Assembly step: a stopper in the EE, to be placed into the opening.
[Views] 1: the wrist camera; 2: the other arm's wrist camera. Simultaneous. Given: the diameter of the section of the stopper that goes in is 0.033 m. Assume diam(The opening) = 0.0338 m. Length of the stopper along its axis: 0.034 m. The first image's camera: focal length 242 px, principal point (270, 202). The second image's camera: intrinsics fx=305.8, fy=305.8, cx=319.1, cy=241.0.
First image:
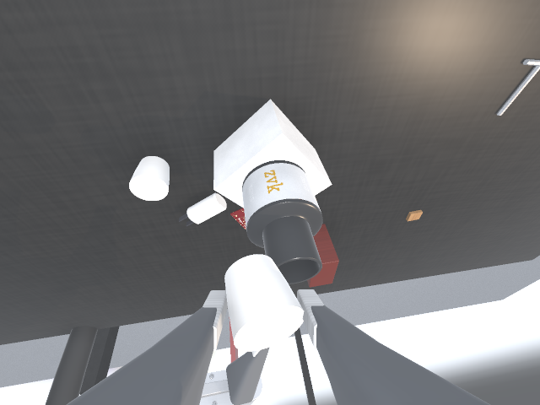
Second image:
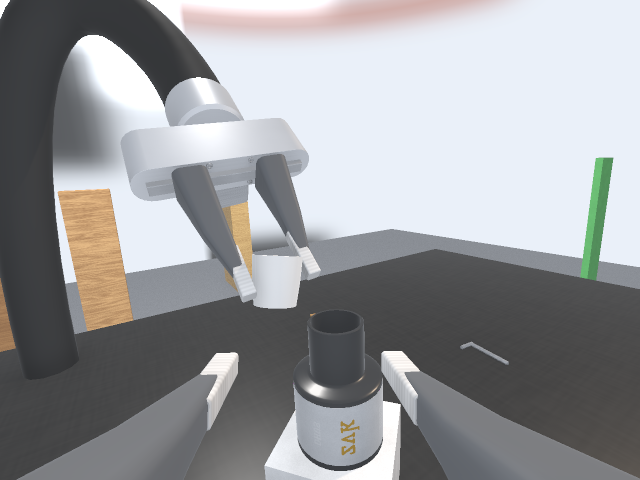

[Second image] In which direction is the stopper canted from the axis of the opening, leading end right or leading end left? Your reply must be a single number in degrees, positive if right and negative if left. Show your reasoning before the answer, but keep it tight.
Leading end at (275, 304)
30 mm back along its center line: (277, 261)
If it were straight, that would be at (271, 262)
The difference has a component of 4.8 px right
At about 1.48 px/mm, that's 4.8 / 1.48 = 3.2 mm
Its rear end leans asin(3.2 / 30) = 6° that way, so its leading end points left
So: -6
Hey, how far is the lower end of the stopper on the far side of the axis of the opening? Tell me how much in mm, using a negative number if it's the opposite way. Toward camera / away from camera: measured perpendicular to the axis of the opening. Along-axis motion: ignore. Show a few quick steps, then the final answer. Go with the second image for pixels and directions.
The second image: leading end at (275, 304), opening at (335, 320)
The first image: leading end at (250, 272), opening at (295, 272)
Let g be the gap along the axis, d the offset away from the second image's camera, and s the offset to the right in the second image
s ≈ -40.1 mm
In the second image it looks 11.7 mm out along the axis: 0.9 g + 0.44 d + 0.05 s = 11.7
In the first image it looks -5.3 mm out along the axis: 0.9 g - 0.34 d + 0.26 s = -5.3
Solving: g = 9.9 mm, d = 11.0 mm
So: 11.0
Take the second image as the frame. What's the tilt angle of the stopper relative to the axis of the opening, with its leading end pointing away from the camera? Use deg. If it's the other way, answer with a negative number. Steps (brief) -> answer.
If it were straight, the stopper would be seen about 67° from end-on
It's seen about 81° from end-on
Its rear end leans 81 - 67 = 14° away from the camera, so its leading end points towards the camera
So: -14
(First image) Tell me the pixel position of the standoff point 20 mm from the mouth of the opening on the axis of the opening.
(302, 301)
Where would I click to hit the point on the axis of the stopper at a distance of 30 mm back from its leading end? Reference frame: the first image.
(268, 322)
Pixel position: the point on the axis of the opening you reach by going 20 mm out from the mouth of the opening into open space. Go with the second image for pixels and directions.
(334, 292)
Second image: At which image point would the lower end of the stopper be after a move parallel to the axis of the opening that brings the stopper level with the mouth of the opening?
(276, 318)
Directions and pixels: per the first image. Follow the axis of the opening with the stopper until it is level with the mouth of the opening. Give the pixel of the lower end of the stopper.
(248, 257)
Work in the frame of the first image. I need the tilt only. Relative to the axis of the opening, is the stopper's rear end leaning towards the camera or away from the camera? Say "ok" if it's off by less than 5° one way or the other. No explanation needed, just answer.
towards
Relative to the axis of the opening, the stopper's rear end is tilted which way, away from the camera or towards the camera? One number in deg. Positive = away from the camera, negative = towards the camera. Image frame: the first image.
-9
